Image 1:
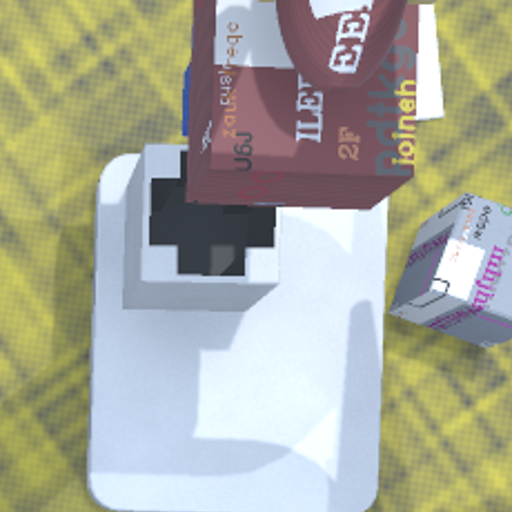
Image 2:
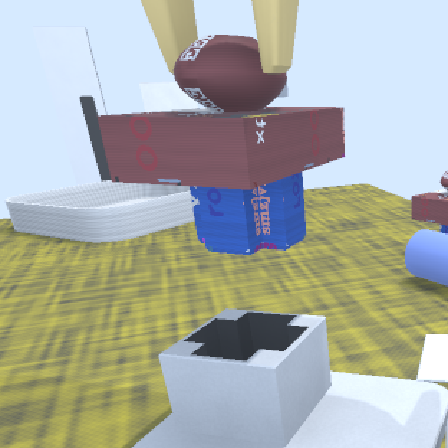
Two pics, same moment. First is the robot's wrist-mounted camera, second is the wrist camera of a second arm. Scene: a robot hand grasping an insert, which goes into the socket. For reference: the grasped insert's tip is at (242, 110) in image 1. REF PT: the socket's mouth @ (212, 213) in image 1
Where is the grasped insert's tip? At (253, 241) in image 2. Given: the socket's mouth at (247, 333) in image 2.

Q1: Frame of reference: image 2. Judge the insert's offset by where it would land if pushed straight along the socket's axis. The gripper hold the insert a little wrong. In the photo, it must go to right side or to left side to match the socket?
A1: Left side
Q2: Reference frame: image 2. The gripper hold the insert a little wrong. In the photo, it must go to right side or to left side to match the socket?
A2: Left side
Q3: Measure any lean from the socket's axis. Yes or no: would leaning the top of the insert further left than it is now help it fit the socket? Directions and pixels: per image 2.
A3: yes
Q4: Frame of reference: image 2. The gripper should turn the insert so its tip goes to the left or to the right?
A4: So the tip goes to the right.
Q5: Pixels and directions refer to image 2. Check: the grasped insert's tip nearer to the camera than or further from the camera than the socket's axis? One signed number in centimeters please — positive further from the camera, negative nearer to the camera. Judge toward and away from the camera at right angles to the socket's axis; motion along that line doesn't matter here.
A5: 1.12
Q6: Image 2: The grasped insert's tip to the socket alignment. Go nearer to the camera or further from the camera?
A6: Nearer
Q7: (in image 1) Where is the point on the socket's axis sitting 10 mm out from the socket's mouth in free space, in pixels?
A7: (226, 194)
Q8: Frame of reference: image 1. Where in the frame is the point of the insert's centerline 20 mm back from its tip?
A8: (284, 51)
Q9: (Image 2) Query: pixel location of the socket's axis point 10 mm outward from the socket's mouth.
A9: (241, 300)
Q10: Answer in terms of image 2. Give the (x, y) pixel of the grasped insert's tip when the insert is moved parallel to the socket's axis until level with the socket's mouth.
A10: (264, 317)
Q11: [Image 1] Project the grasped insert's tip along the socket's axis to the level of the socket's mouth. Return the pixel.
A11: (209, 162)
